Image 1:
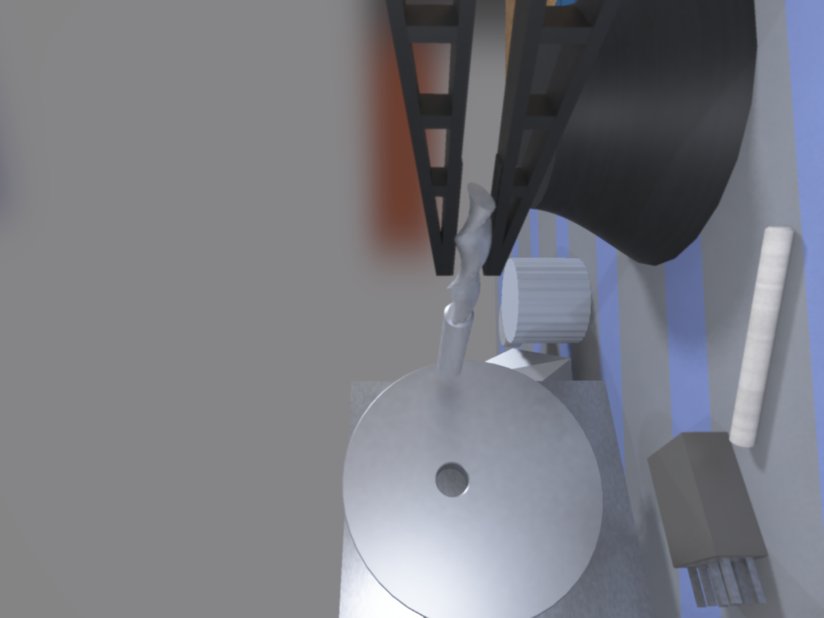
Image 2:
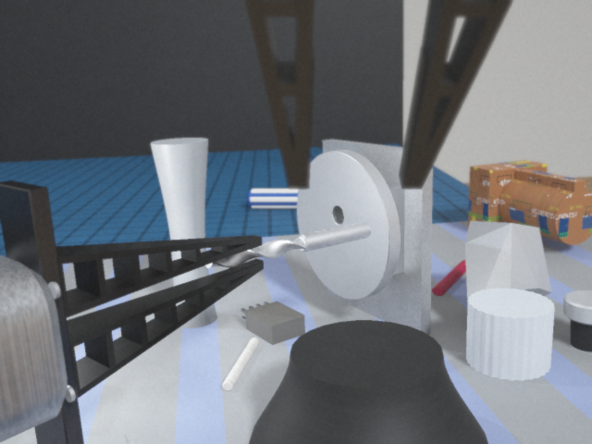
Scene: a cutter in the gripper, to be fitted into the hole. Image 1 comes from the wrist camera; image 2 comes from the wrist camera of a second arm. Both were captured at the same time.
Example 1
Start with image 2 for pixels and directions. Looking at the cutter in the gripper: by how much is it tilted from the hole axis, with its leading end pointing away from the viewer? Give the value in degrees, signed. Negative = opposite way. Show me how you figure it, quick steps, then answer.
If it were straight, the cutter would be seen about 52° from end-on
It's seen about 53° from end-on
Its rear end leans 53 - 52 = 1° away from the viewer, so its leading end points toward the viewer
Final answer: -1

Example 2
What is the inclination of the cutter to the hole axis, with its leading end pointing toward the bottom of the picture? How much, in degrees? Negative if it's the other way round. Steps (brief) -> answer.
Leading end at [366, 229]
50 mm back along its center line: [278, 248]
If it were straight, that would be at [279, 249]
The difference has a component of 0.9 px toward the top of the picture
At about 2.25 px/mm, that's 0.9 / 2.25 = 0.4 mm
Its rear end leans asin(0.4 / 50) = 0° that way
Final answer: 0

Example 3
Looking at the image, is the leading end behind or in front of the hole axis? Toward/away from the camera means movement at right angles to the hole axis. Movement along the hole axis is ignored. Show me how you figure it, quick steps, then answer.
Image 2: leading end at [366, 229], hole at [337, 215]
Image 1: leading end at [449, 368], hole at [452, 479]
Let g be the gap along the axis, d the offset away from image 2's camera, and s the offset downward in image 2
s ≈ 10.2 mm
In image 2 it looks -12.3 mm out along the axis: 0.81 g + 0.59 d - 0.01 s = -12.3
In image 1 it looks 32.4 mm out along the axis: 0.24 g - 0.75 d + 0.62 s = 32.4
Solving: g = 8.3 mm, d = -32.1 mm
Final answer: In front
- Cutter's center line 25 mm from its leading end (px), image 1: [455, 334]
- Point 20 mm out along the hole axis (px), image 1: [458, 462]
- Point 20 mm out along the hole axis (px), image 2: [307, 221]
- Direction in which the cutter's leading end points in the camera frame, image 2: [0.85, -0.17, 0.50]
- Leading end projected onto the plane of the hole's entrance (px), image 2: [379, 226]
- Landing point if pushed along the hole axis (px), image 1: [447, 378]
